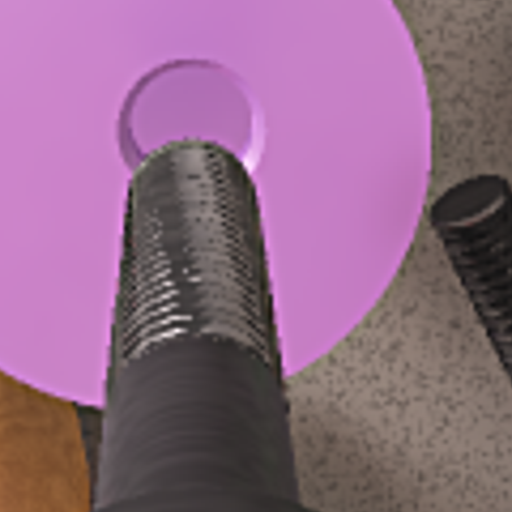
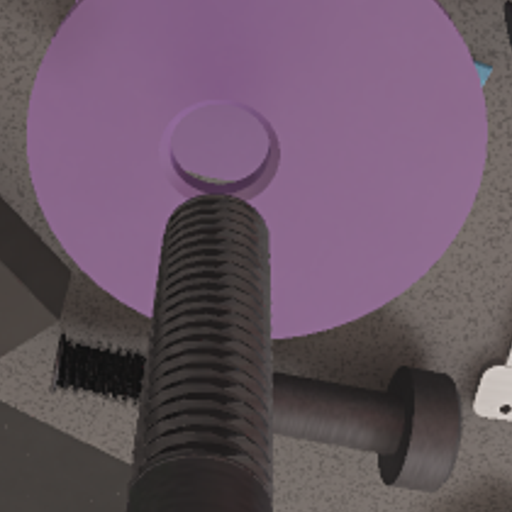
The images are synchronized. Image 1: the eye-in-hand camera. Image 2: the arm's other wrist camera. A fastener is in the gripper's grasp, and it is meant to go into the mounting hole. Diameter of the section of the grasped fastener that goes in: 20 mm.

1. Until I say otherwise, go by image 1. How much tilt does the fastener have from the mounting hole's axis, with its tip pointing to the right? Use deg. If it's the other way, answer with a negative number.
0
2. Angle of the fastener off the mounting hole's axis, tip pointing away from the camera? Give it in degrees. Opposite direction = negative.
2
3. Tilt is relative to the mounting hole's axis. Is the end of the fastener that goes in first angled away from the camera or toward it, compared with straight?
away
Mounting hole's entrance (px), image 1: [191, 130]
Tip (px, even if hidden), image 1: [191, 200]
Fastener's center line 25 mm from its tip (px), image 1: [193, 268]
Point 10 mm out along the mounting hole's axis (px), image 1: [192, 152]
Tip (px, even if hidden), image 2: [216, 236]
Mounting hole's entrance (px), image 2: [219, 154]
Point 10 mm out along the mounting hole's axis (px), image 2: [218, 177]
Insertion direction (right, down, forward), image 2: [0.05, -0.48, 0.87]
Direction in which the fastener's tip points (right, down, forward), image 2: [0.07, -0.52, 0.85]
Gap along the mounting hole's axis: 32 mm
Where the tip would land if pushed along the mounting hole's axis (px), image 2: [219, 157]
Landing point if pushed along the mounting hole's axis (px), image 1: [190, 127]
